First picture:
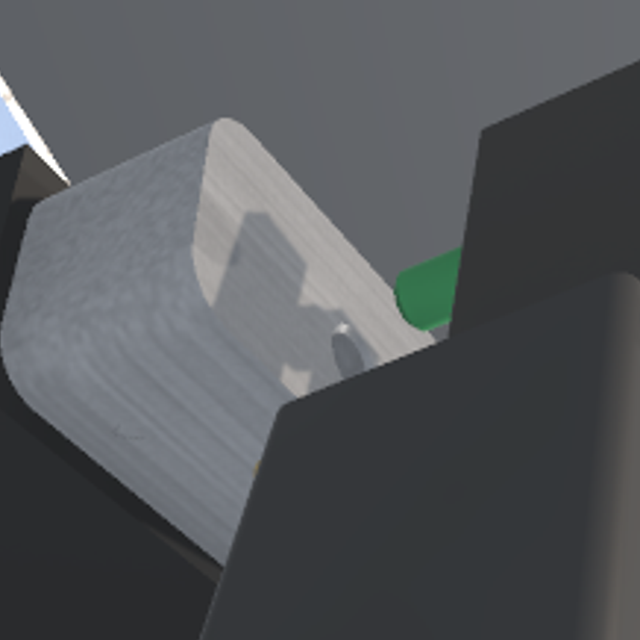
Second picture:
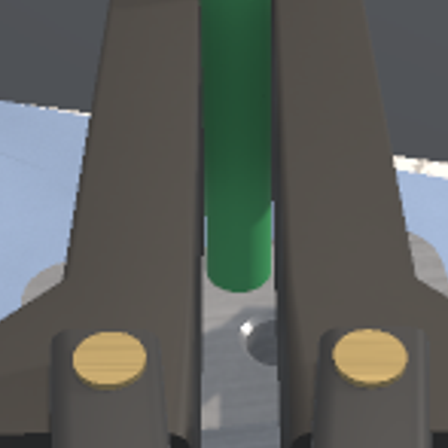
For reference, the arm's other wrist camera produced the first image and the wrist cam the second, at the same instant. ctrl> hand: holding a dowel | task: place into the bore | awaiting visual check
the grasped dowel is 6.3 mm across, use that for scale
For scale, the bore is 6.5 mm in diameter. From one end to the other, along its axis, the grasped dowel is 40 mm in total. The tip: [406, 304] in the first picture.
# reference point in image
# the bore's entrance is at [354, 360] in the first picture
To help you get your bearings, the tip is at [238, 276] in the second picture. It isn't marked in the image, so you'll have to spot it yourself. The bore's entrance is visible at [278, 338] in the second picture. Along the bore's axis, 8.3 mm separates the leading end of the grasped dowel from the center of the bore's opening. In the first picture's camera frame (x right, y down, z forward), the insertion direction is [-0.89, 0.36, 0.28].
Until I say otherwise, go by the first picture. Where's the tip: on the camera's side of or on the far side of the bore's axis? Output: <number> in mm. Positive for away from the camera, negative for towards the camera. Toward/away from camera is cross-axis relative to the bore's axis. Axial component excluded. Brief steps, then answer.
The first picture: tip at [406, 304], bore at [354, 360]
The second picture: tip at [238, 276], bore at [278, 338]
Let g be the gap along the axis, d the offset away from the first picture's camera, and s the offset downward in the first picture
s ≈ -3.2 mm
In the first picture it looks 6.6 mm out along the axis: 0.9 g + 0.43 d = 6.6
In the second picture it looks -3.9 mm across the axis (right is positive): 0.54 d + 0.84 s = -3.9
Solving: g = 8.4 mm, d = -2.2 mm
Answer: -2.2
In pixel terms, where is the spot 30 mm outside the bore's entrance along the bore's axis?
[626, 251]
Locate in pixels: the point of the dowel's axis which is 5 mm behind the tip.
[451, 285]
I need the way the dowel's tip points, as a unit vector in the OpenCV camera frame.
[-0.89, 0.36, 0.28]
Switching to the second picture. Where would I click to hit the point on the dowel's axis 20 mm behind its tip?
[237, 113]
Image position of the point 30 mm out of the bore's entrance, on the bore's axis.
[280, 98]
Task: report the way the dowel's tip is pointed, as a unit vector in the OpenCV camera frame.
[0.02, 0.80, 0.60]
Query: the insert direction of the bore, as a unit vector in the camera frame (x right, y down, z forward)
[0.02, 0.80, 0.60]
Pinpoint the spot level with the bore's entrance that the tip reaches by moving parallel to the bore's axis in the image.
[239, 338]
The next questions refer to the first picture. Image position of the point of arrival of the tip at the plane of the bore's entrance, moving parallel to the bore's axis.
[332, 334]
